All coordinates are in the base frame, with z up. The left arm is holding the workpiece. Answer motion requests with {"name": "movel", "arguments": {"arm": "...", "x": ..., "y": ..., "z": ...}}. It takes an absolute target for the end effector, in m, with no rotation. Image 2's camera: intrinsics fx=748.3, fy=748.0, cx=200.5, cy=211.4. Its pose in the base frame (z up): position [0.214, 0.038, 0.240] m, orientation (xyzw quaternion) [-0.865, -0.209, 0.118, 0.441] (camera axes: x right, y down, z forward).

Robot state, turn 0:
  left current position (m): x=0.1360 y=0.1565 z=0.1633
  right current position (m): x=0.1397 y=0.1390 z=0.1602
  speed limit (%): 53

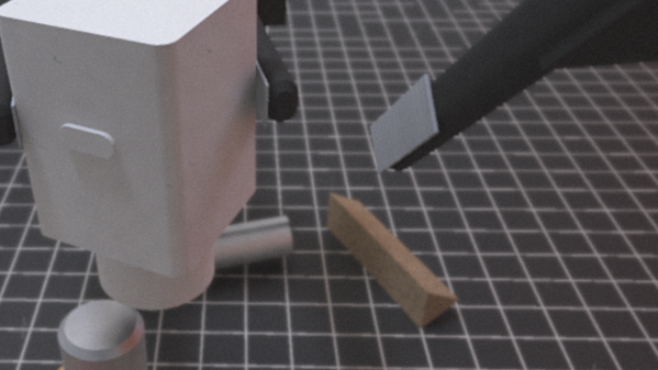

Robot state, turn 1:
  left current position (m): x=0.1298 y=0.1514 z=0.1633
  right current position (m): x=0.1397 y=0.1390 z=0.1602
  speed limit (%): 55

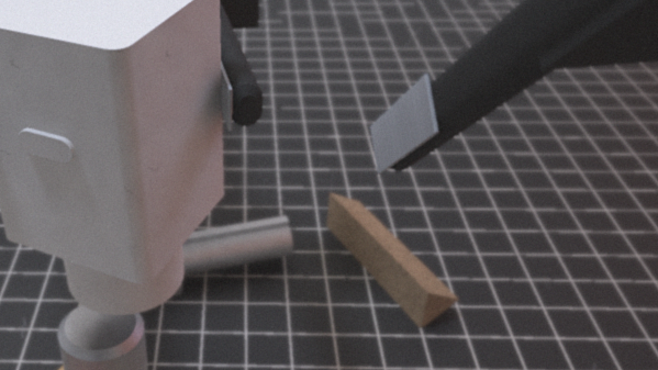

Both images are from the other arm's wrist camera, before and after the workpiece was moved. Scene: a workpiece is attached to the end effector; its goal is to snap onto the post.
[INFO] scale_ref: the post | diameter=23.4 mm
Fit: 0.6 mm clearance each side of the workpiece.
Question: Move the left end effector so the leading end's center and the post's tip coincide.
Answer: {"name": "movel", "arguments": {"arm": "left", "x": 0.1233, "y": 0.1463, "z": 0.1474}}
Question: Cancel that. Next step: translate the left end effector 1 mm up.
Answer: {"name": "movel", "arguments": {"arm": "left", "x": 0.1298, "y": 0.1514, "z": 0.1643}}
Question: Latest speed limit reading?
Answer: 55%
